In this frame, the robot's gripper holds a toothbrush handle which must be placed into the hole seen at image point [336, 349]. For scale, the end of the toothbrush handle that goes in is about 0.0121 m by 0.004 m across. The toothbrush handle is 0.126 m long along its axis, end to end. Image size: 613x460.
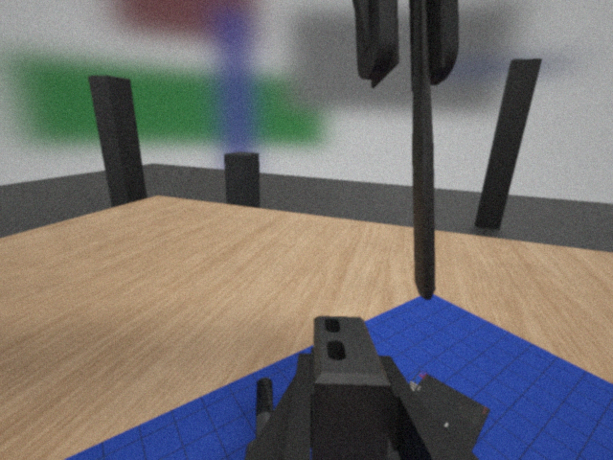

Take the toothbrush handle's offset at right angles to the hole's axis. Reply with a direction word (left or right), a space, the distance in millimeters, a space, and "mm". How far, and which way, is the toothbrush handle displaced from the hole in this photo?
right 29.7 mm
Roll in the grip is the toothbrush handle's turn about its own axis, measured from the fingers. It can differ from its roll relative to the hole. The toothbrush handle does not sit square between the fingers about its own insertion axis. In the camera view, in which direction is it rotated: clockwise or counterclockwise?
Clockwise
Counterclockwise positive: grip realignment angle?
+13.6°
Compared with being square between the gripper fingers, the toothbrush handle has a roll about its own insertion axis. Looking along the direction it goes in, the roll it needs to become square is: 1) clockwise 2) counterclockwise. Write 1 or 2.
2
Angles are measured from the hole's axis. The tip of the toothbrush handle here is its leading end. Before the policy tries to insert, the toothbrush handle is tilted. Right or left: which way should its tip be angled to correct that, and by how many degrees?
Left, 4.4 degrees
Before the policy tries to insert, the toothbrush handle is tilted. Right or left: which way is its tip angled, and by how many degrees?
Right, 4.4 degrees
